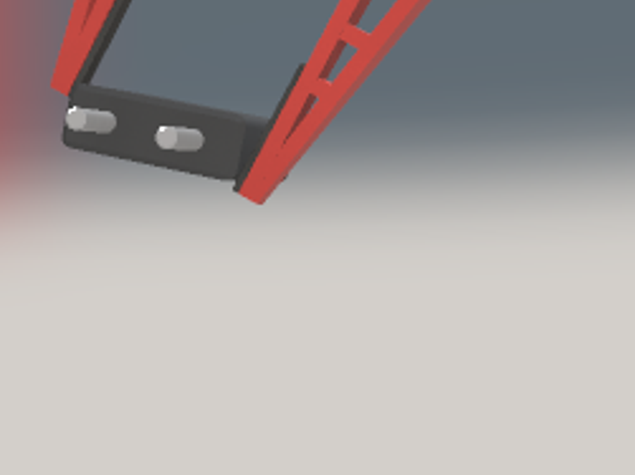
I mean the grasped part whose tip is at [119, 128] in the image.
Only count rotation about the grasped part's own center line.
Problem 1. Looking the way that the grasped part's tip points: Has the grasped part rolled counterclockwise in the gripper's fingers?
No
